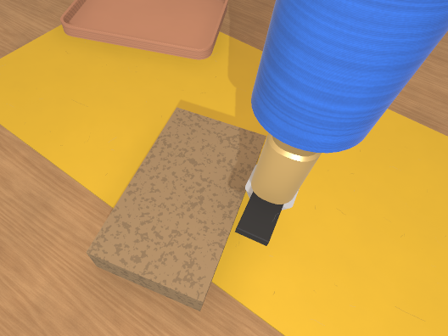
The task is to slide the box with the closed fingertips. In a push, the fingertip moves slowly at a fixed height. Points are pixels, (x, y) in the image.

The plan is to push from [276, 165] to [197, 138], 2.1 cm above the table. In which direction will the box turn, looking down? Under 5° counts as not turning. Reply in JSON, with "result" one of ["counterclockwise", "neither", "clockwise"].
{"result": "counterclockwise"}
